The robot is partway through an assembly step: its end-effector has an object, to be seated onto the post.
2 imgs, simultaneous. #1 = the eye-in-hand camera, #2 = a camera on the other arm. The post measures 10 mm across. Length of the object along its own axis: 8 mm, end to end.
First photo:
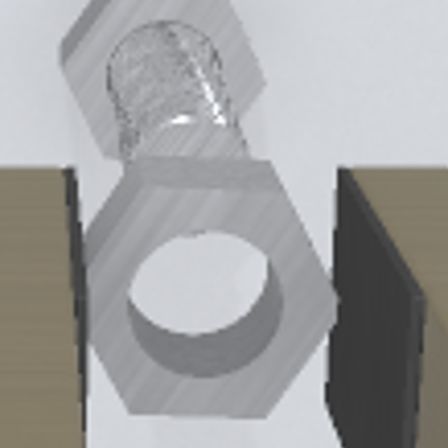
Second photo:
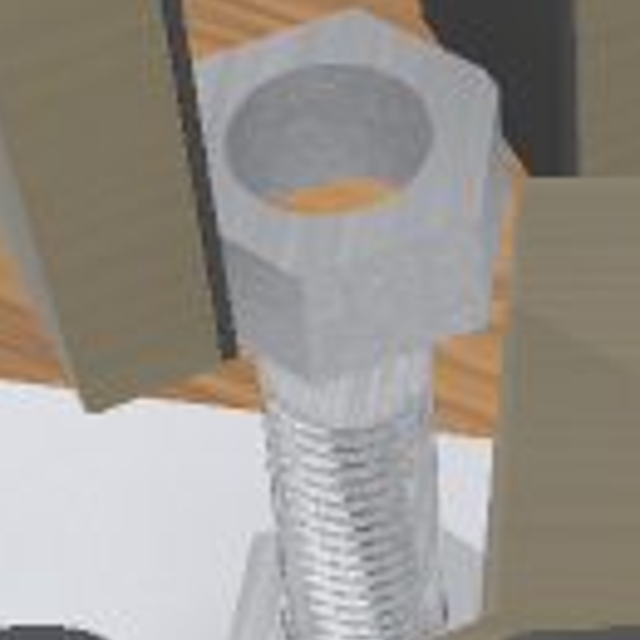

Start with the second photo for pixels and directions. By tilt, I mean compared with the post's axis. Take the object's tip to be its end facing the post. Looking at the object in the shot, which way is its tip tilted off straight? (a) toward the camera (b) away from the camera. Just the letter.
a
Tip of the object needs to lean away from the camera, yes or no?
Yes
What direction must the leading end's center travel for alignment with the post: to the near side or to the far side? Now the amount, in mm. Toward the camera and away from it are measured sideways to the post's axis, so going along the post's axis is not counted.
2.4 mm to the far side
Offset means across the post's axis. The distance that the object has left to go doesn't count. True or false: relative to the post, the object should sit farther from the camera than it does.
True
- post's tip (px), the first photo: (189, 178)
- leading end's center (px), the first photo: (195, 265)
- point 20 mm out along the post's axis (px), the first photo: (215, 277)
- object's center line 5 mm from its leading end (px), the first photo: (201, 288)
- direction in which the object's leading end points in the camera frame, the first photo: [0.00, -0.31, 0.95]
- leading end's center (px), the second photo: (342, 251)
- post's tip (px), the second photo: (344, 353)
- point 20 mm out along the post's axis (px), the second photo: (325, 114)
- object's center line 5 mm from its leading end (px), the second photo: (334, 185)
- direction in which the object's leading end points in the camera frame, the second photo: [0.05, 0.64, 0.76]
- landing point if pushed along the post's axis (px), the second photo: (352, 388)
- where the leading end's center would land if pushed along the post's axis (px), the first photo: (181, 207)
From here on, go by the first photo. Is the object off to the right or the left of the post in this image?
The left
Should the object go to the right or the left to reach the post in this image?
The right
